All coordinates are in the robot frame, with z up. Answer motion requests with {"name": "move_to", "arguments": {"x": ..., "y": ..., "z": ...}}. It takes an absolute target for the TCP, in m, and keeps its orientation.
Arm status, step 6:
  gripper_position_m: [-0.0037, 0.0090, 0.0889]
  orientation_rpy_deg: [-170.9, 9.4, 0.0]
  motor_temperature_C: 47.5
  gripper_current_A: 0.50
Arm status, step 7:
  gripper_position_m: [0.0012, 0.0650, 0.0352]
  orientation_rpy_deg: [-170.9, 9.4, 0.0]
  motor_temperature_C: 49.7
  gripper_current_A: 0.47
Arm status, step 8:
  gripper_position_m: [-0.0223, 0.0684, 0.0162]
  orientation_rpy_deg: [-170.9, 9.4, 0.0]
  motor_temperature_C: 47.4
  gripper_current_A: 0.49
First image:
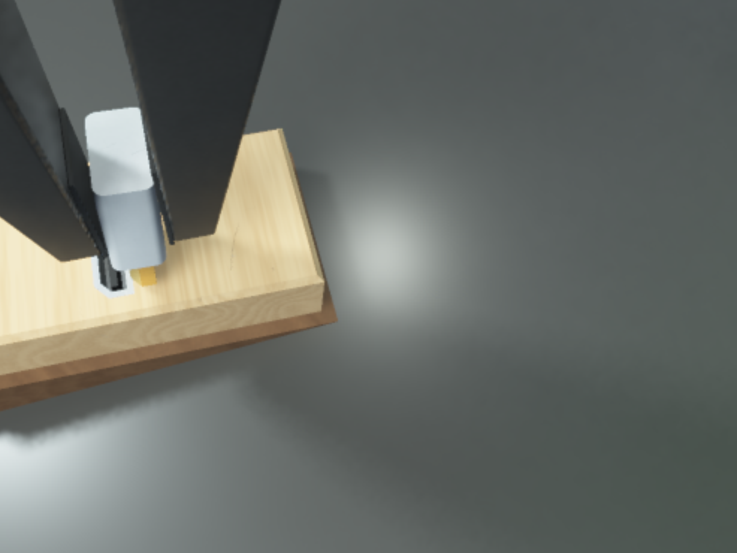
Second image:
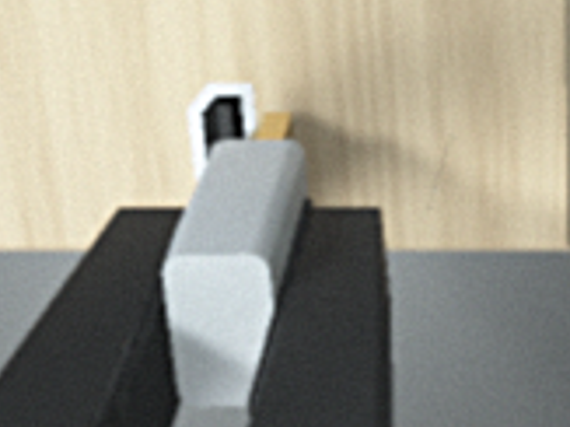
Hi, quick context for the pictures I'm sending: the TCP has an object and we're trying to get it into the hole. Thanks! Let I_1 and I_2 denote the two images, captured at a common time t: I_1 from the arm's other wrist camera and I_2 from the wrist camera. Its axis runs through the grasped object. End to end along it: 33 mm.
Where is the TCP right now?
[-0.0223, 0.0684, 0.0162]
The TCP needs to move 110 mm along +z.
{"name": "move_to", "arguments": {"x": -0.0223, "y": 0.0684, "z": 0.1262}}
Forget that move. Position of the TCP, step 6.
[-0.0037, 0.0090, 0.0889]
